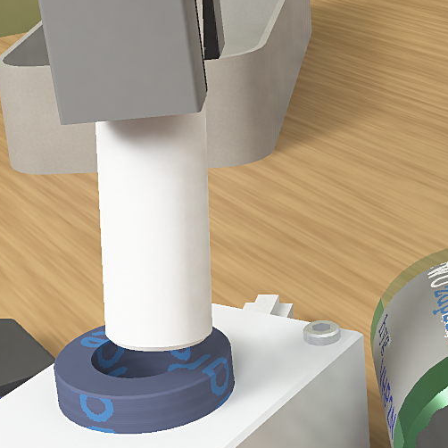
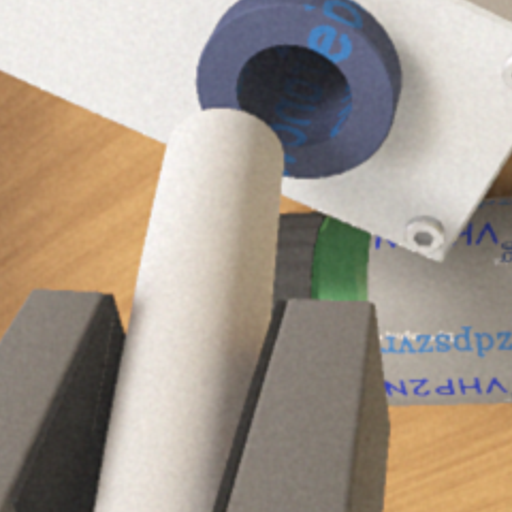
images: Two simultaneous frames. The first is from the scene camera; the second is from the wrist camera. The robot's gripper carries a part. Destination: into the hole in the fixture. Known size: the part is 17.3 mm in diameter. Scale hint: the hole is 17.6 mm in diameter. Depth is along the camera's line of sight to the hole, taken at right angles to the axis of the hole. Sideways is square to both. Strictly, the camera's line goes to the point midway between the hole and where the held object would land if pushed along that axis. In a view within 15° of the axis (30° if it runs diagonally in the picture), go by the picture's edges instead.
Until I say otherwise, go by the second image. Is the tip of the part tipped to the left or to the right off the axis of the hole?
left

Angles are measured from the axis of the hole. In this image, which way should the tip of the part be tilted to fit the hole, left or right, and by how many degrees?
Right, 9 degrees

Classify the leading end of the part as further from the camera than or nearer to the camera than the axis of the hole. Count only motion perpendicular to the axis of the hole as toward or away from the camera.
further

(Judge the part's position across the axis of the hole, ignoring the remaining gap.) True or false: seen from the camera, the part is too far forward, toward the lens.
False

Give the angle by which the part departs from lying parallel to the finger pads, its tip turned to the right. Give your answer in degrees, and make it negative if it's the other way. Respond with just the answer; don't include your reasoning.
-8
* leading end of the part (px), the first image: [159, 336]
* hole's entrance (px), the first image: [142, 353]
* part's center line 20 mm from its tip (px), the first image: [154, 215]
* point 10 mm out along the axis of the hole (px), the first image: [135, 300]
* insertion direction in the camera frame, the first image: [0.09, 0.94, 0.33]
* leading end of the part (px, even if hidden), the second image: [225, 153]
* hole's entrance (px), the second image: [293, 96]
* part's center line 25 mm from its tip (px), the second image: [207, 271]
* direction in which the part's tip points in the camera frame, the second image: [-0.12, -0.63, 0.77]
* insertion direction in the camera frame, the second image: [0.02, -0.60, 0.80]
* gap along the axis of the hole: 0.0077 m
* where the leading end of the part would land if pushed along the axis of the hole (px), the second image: [238, 125]
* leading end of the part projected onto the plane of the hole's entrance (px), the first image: [164, 378]
